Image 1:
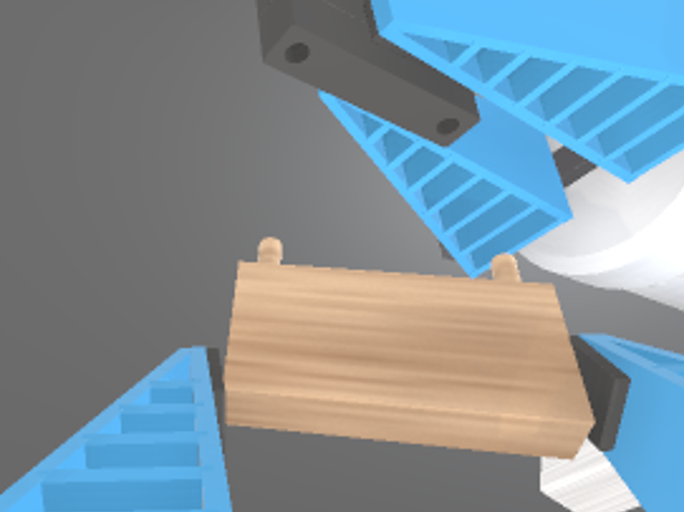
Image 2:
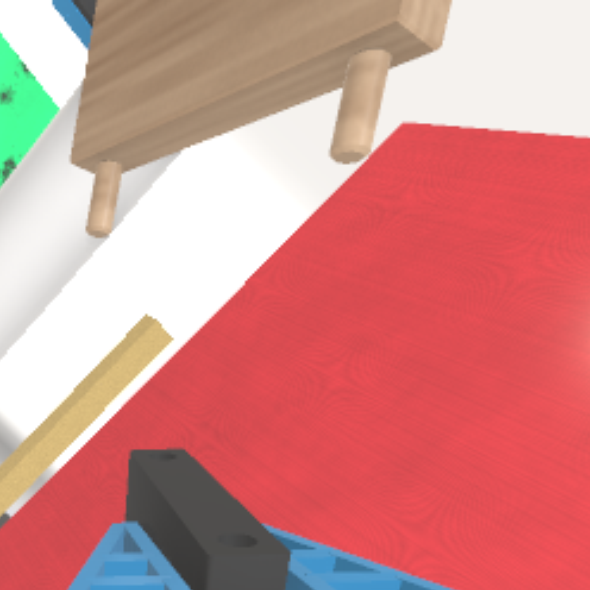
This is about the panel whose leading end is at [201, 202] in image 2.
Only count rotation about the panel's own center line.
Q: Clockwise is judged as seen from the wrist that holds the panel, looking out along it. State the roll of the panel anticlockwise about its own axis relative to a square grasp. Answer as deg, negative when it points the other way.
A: -1
